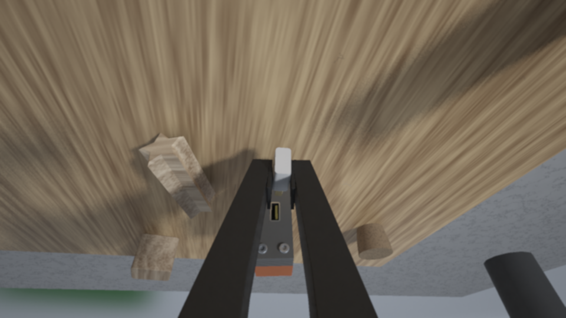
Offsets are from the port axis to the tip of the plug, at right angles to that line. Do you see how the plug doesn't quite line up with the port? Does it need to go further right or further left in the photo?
It needs to go further left.

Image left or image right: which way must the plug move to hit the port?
Image left

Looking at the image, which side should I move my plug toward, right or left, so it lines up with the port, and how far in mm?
Left, 2.3 mm

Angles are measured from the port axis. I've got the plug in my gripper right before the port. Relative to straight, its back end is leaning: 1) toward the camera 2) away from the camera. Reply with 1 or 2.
1

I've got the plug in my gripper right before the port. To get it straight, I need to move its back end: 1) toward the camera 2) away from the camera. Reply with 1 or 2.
2

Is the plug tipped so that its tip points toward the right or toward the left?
Its tip points toward the left.

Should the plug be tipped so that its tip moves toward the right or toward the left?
Its tip should move toward the right.

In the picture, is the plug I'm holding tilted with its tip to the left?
Yes

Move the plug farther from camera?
No
